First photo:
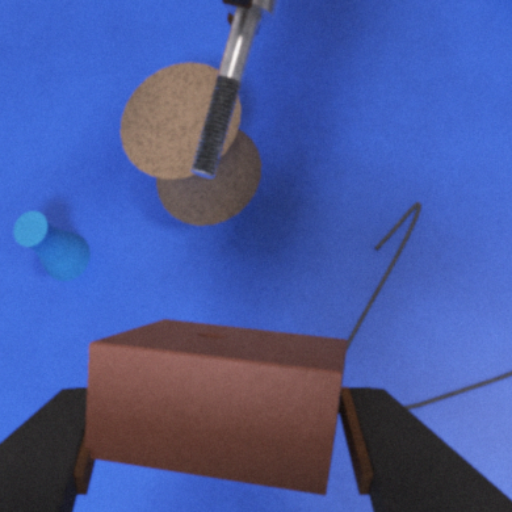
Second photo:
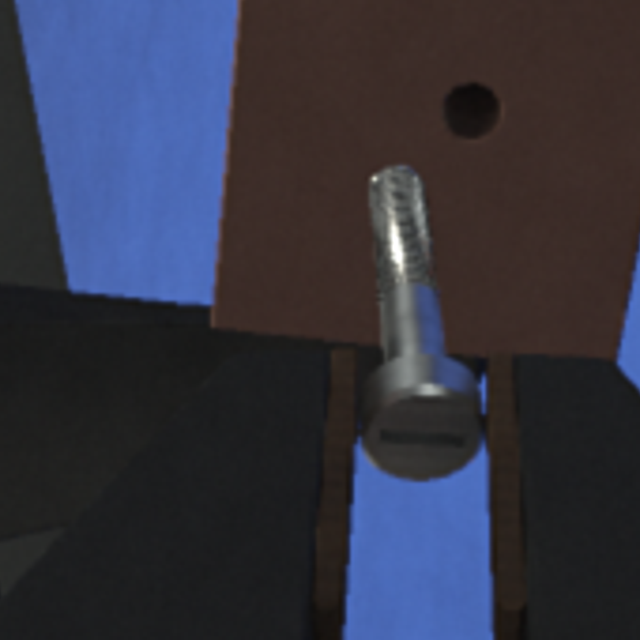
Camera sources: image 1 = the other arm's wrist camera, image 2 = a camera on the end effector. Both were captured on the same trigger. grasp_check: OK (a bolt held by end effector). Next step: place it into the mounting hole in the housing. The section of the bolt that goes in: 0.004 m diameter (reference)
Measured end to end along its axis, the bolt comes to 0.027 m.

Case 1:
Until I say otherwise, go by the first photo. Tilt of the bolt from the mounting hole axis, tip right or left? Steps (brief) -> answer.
Tip at (202, 174)
20 mm back along its center line: (241, 38)
If it were straight, that would be at (213, 31)
The difference has a component of 29.0 px right
At about 6.84 px/mm, that's 29.0 / 6.84 = 4.2 mm
Its back end leans asin(4.2 / 20) = 12° that way, so its tip points left
Final answer: Left
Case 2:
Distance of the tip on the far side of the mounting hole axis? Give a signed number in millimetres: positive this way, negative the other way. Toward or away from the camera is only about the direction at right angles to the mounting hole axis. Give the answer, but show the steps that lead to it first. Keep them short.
The first photo: tip at (202, 174), mounting hole at (212, 335)
The second photo: tip at (397, 188), mounting hole at (472, 112)
Let g be the gap along the axis, d the offset away from the first photo's camera, and s the offset to the right in the first photo
s ≈ -3.7 mm
In the first photo it looks 24.2 mm out along the axis: 0.99 g + 0.14 d = 24.2
In the second photo it looks -5.9 mm across the axis (right is positive): 1.0 d - 0.02 s = -5.9
Solving: g = 25.3 mm, d = -6.0 mm
Final answer: -6.0
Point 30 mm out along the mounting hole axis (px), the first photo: (227, 150)
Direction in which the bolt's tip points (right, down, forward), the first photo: [-0.29, 0.94, 0.18]
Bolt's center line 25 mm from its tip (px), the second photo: (421, 417)
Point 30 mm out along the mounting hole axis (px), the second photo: (489, 253)
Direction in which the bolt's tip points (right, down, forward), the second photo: [-0.08, -0.63, 0.77]
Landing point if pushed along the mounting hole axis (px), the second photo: (396, 77)
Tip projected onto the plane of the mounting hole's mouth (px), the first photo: (189, 339)
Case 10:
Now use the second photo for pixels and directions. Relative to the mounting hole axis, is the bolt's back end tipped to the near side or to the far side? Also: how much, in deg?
Far side, 12°
